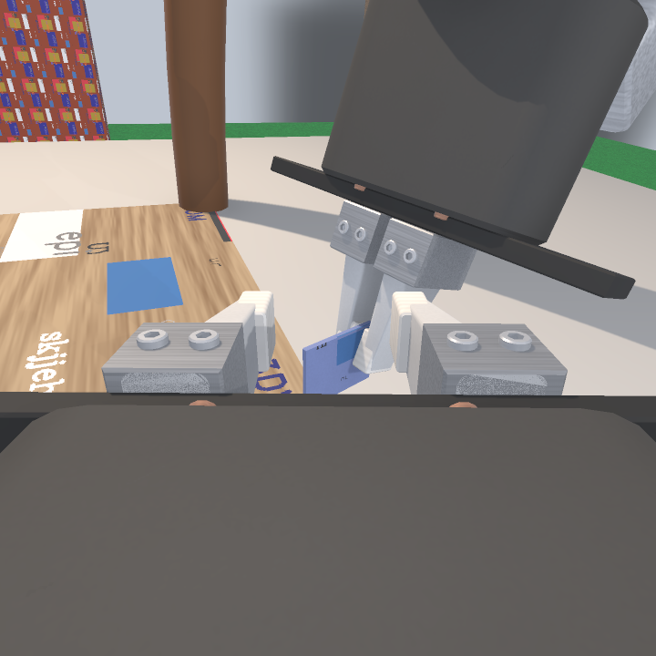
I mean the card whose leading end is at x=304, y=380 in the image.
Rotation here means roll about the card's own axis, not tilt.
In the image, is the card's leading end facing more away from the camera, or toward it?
Toward
